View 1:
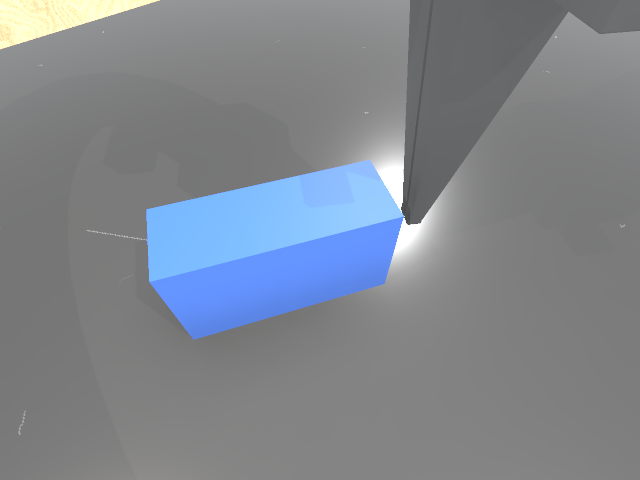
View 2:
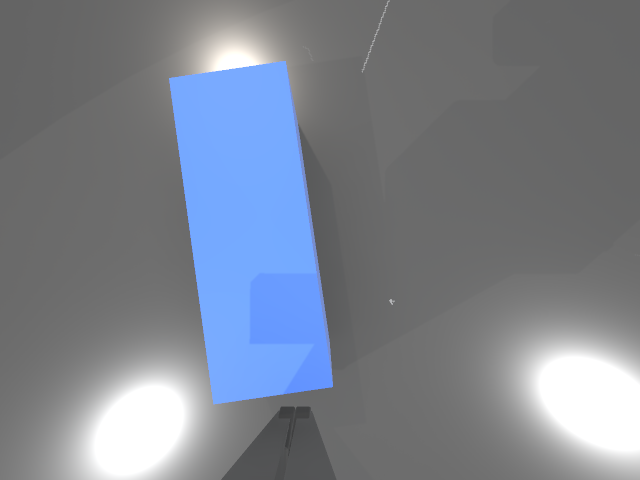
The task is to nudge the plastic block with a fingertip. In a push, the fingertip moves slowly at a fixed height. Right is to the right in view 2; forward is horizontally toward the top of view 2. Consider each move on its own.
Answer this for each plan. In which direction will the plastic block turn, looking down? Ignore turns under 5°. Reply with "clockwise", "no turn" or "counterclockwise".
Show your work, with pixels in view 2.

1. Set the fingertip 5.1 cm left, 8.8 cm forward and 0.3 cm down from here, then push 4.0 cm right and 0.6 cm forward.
Center of mass: [264, 234]
Path: [166, 185] to [266, 170]
Looking along the push, its line passes 2.5 cm left of the center of mass.
Pushing on the left turns it clockwise.
Answer: clockwise

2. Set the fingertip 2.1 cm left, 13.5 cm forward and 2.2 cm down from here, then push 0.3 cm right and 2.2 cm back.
Center of mass: [264, 234]
Path: [251, 86] to [258, 134]
The line of the push goes through the center of mass.
That leaves almost no lever to turn it.
Answer: no turn
